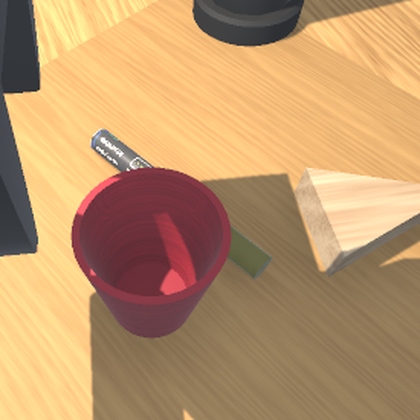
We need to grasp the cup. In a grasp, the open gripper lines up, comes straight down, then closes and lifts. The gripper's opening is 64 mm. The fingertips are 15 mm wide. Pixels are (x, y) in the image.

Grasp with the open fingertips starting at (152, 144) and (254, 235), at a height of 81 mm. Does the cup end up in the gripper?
No.
